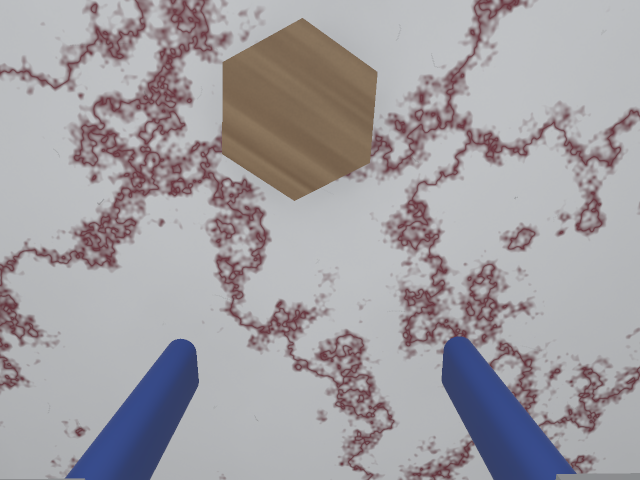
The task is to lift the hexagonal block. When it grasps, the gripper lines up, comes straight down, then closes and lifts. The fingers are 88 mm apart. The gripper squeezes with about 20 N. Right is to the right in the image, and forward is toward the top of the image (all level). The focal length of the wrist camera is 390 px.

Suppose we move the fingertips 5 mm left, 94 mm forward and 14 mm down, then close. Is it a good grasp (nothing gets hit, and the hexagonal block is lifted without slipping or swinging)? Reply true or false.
true
